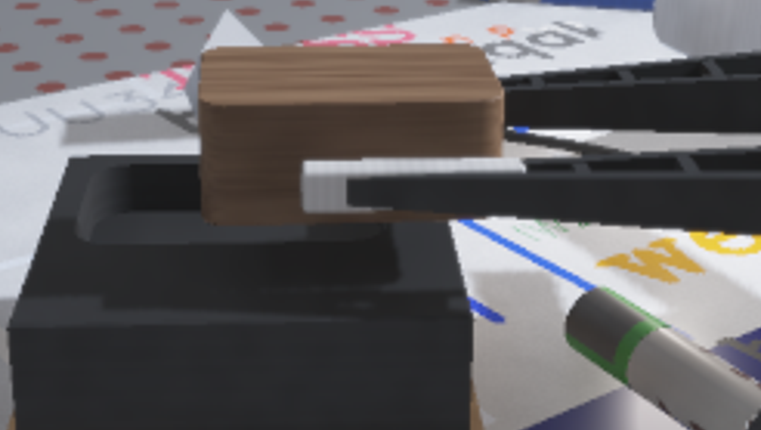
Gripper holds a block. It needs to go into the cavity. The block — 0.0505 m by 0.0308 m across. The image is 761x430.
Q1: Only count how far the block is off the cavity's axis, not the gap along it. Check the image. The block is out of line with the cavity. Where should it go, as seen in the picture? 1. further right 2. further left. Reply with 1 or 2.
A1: 2

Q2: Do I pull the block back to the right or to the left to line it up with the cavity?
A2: left

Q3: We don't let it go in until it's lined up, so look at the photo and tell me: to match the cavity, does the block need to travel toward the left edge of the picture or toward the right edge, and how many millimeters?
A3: Toward the left edge, 20.9 mm

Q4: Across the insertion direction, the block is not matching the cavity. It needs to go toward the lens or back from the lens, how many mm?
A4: Back from the lens, 21.8 mm.

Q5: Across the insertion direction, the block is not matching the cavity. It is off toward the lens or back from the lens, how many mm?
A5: Toward the lens, 21.8 mm.
